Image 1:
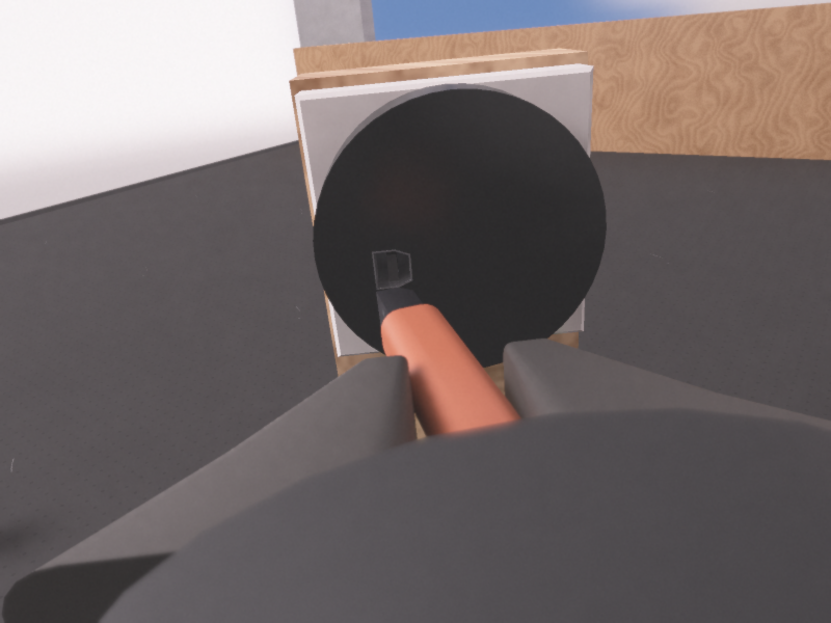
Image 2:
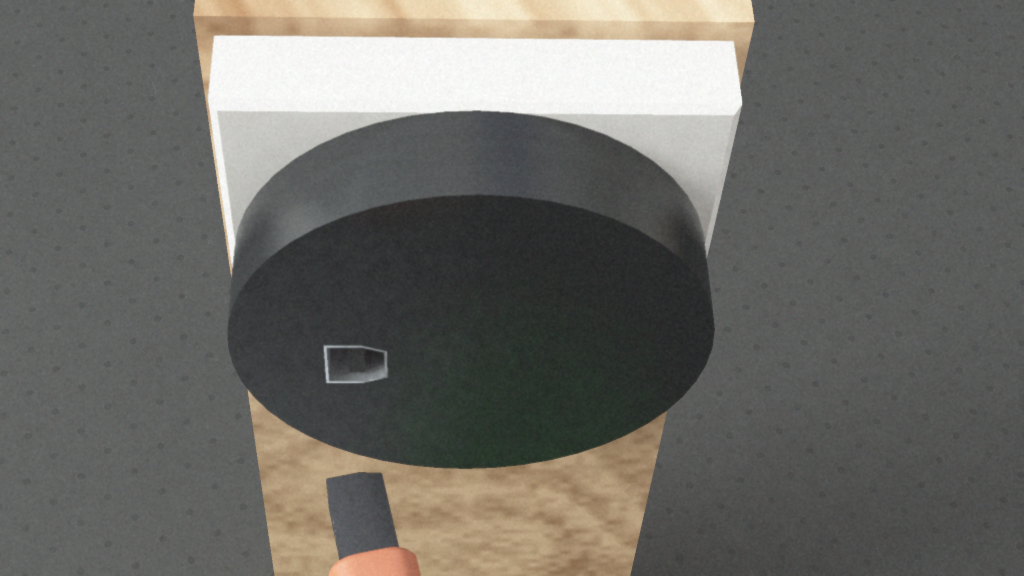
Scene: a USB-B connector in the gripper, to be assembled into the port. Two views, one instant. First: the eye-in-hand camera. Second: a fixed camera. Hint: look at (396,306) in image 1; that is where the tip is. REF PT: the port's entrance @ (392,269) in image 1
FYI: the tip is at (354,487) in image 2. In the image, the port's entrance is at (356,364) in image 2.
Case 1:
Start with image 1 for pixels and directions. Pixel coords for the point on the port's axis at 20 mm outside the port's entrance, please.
(395,306)
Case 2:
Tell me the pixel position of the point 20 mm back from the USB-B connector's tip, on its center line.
(424,351)
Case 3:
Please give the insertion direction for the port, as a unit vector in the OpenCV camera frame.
[-0.06, -0.43, 0.90]
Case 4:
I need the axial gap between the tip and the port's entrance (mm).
18.8
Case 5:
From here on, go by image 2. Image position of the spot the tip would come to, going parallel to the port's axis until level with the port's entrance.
(358,366)
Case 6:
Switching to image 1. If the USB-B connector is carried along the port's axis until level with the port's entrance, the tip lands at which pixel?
(394,271)
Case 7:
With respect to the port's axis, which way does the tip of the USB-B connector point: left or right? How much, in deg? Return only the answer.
12 degrees left
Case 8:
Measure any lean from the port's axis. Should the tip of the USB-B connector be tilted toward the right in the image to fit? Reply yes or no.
yes
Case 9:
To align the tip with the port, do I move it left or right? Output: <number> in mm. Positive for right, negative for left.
-0.3
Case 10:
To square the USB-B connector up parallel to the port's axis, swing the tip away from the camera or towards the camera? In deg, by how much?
1 degree towards
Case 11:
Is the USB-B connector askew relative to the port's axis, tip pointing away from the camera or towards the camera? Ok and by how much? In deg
1 degree away
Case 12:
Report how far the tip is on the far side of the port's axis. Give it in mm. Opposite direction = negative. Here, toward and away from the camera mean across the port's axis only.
0.5
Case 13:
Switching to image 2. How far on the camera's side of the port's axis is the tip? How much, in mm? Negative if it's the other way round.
-0.5
